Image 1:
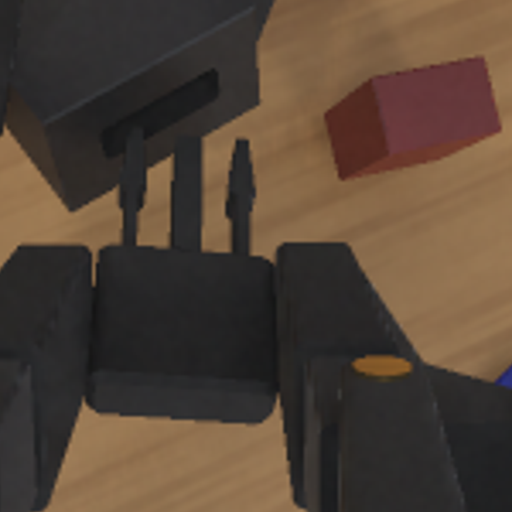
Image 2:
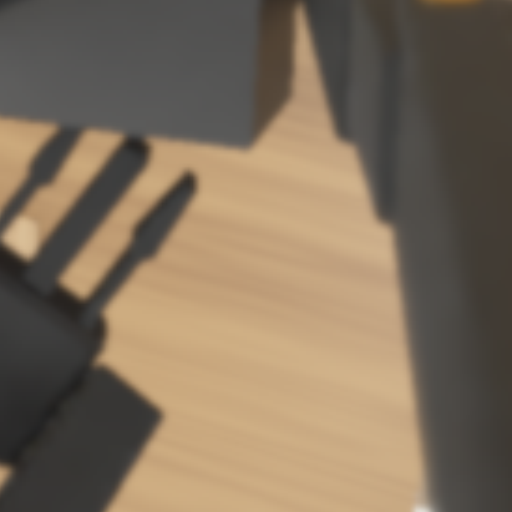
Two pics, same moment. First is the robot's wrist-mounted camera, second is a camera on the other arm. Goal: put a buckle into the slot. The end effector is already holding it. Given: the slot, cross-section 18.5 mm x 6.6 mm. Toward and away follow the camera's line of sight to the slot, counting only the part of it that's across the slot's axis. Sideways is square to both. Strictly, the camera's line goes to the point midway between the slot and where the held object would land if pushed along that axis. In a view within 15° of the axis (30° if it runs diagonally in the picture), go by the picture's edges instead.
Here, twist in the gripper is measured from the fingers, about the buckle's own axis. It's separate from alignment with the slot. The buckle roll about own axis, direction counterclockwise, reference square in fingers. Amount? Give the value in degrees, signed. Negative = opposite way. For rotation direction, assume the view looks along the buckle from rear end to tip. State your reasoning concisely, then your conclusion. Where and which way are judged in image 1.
Across its tip, its midline runs from (128, 141) to (245, 153)
Square in the fingers, that would run from (128, 148) to (246, 147)
So it's rolled about 9° clockwise
Answer: -9
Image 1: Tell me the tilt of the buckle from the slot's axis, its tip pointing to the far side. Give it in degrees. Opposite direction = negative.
+20
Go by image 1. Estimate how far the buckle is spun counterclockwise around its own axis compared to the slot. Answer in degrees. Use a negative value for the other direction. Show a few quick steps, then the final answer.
Across its tip, its midline runs from (128, 141) to (245, 153)
Matched to the slot, that would run from (129, 152) to (246, 143)
So it's rolled about 14° clockwise
Answer: -14
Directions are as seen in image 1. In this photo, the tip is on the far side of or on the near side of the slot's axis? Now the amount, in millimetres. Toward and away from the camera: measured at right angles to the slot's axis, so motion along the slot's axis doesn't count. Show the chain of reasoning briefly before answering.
Image 1: tip at (187, 147), slot at (161, 114)
Image 2: tip at (141, 143), slot at (129, 106)
Let g be the gap along the axis, d the offset away from image 1's camera, and s the offset to the right in image 1
s ≈ -0.3 mm
In image 1 it looks 5.6 mm out along the axis: 0.82 g + 0.57 d = 5.6
In image 2 it looks 4.1 mm out along the axis: 0.96 g - 0.23 d + 0.17 s = 4.1
Solving: g = 5.0 mm, d = 2.7 mm
Answer: 2.7 mm to the far side
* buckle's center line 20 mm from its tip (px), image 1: (184, 264)
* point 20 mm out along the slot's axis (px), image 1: (246, 214)
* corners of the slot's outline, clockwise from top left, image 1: (98, 132), (217, 65), (220, 97), (106, 162)
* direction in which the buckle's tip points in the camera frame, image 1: [-0.02, -0.79, 0.62]
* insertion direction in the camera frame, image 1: [-0.57, -0.69, 0.44]
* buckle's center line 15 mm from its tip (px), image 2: (62, 245)
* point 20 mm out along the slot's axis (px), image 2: (123, 280)
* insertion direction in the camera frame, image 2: [0.04, -0.99, -0.15]
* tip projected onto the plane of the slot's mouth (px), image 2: (142, 100)
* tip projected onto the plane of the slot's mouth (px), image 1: (167, 124)
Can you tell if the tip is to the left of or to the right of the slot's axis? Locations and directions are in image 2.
right
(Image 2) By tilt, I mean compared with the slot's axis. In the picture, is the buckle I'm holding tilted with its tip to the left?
No
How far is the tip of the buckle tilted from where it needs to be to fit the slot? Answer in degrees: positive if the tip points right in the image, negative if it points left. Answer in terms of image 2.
+34°
